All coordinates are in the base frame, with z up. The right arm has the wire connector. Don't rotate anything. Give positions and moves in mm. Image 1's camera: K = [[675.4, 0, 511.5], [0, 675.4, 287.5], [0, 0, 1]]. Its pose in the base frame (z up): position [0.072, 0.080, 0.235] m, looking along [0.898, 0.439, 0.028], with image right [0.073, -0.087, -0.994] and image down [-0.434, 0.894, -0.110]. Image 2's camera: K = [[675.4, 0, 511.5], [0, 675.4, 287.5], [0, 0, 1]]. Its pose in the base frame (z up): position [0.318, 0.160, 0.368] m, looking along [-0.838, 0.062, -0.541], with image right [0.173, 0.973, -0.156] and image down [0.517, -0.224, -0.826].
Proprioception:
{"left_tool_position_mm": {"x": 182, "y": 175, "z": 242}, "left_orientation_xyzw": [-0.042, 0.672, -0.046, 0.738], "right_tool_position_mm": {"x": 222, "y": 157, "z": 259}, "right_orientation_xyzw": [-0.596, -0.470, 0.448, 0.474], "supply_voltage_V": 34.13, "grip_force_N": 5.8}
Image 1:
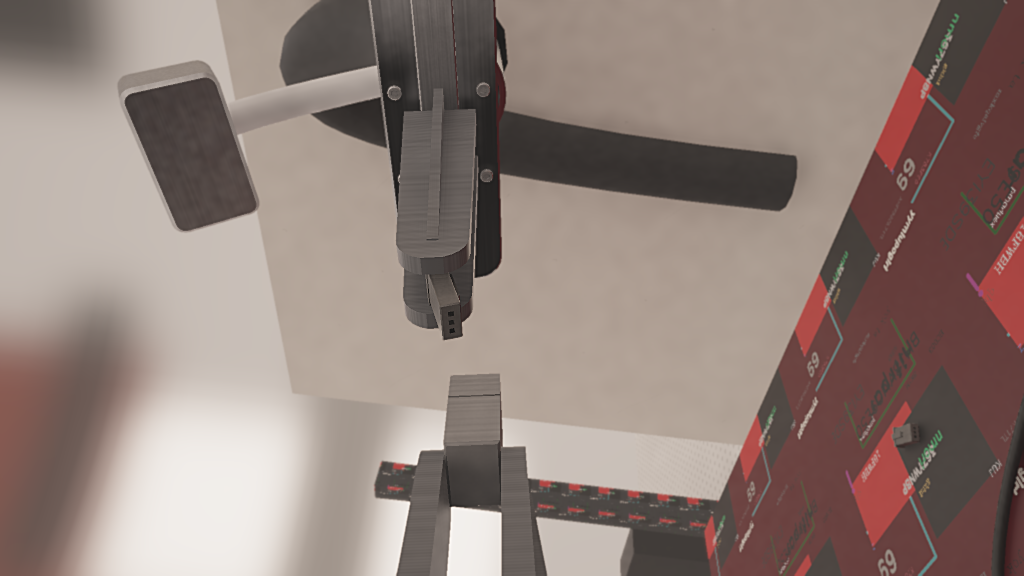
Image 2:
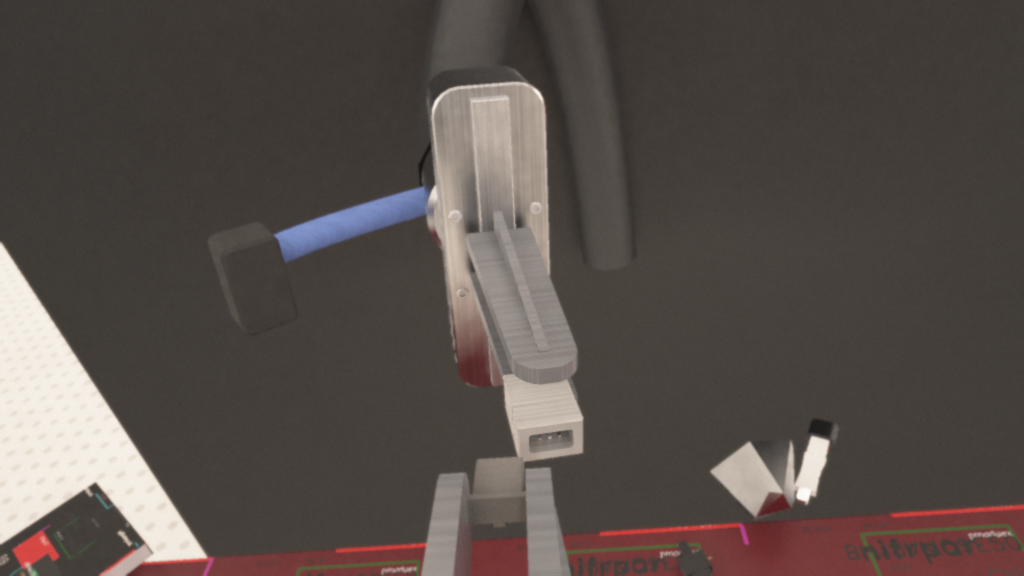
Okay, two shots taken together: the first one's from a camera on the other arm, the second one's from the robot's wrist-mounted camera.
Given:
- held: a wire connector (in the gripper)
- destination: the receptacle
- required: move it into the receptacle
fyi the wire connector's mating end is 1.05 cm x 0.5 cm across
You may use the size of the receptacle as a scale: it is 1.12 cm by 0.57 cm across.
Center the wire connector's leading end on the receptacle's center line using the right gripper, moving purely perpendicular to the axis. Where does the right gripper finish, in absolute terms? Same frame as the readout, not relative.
{"x": 223, "y": 171, "z": 252}
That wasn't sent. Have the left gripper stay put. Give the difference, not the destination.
{"x": 0, "y": 0, "z": 0}
